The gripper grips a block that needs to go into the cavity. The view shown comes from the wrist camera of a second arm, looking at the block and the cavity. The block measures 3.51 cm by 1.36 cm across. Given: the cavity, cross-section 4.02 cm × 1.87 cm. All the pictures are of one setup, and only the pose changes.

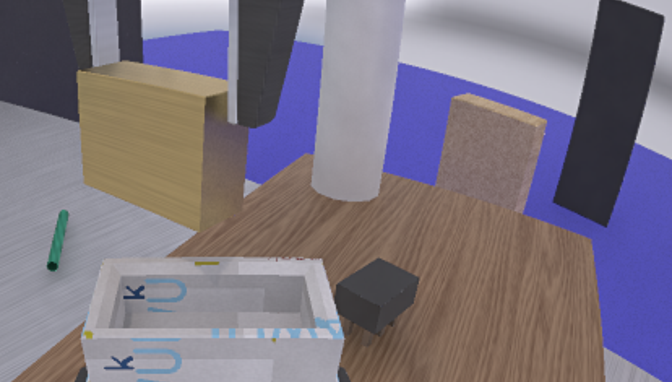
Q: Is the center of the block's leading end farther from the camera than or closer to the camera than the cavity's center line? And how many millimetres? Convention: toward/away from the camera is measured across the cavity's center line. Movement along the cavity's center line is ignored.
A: farther, 19.3 mm
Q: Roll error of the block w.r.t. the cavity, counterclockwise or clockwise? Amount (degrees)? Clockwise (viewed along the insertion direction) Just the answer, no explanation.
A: clockwise, 40 deg
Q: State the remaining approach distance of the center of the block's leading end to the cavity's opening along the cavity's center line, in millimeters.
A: 12.5 mm

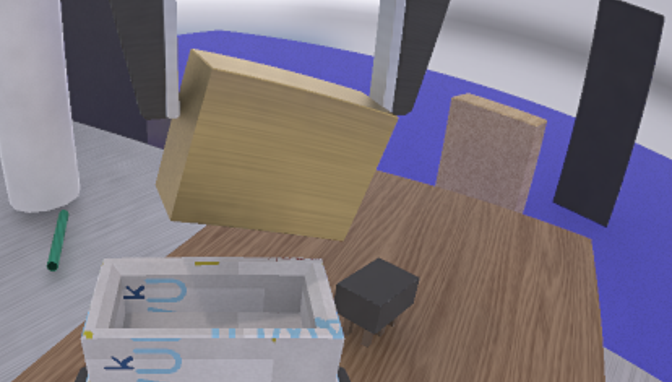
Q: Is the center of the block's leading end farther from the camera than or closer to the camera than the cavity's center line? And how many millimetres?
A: farther, 3.3 mm
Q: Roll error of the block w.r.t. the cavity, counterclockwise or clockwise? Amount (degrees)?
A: counterclockwise, 16 deg
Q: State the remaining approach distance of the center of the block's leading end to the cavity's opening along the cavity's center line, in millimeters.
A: 16.4 mm

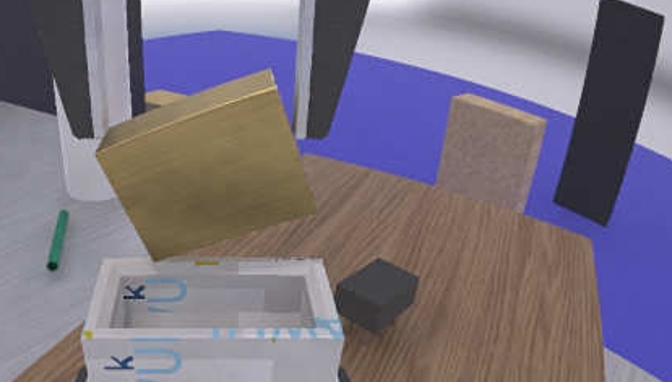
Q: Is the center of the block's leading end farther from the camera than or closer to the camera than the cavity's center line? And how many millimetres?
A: farther, 12.5 mm
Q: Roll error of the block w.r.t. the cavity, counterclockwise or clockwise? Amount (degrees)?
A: clockwise, 2 deg
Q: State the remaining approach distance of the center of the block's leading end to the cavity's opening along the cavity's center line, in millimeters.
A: 9.6 mm

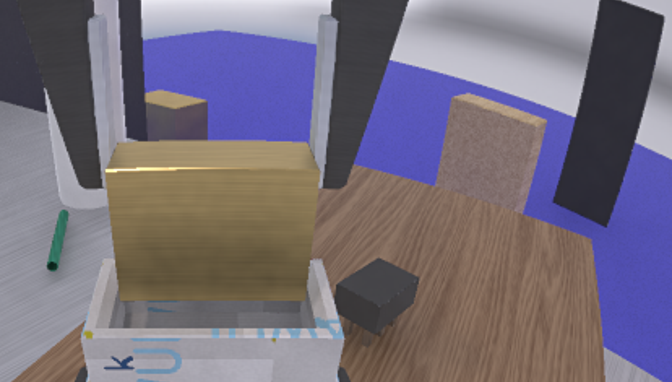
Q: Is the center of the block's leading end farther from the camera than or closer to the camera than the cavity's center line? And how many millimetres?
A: 0.0 mm
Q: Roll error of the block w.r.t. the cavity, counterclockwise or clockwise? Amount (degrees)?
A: 0 deg
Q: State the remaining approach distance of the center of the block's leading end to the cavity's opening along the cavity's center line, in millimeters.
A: 2.8 mm
